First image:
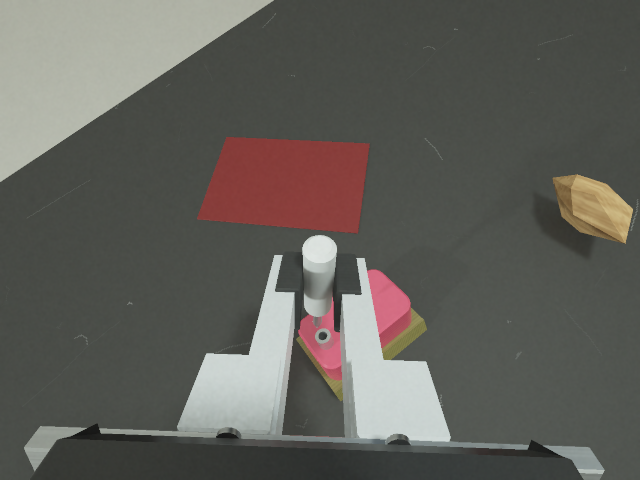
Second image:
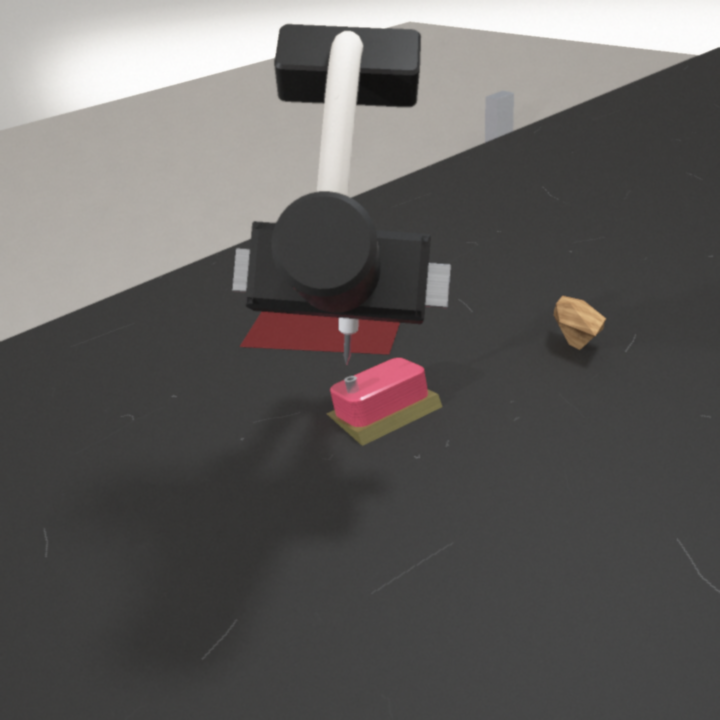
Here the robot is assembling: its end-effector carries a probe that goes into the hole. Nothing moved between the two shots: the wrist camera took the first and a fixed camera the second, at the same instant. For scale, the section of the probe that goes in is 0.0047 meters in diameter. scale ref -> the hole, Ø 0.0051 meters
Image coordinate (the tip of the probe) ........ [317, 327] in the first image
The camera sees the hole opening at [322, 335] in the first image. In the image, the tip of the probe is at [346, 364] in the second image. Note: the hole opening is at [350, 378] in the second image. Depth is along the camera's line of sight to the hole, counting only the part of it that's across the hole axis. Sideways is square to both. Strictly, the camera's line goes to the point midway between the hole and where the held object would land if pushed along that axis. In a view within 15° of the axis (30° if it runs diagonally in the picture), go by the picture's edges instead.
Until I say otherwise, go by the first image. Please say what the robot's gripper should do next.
Swing the probe's tail end 12° left and 7° away from the camera, pivoting on its tip. Move the probe 0.6 mm right. Then push it straight in.
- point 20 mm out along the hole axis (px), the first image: [314, 320]
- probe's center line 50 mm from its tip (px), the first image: [318, 279]
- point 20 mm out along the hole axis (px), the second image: [345, 353]
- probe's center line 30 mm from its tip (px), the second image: [348, 324]
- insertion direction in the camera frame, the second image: [0.19, 0.90, 0.39]
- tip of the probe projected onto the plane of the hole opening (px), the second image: [349, 379]
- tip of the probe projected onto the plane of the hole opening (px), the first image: [321, 335]
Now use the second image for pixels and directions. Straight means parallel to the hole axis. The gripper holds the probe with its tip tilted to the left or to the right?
The tip is tilted to the left.
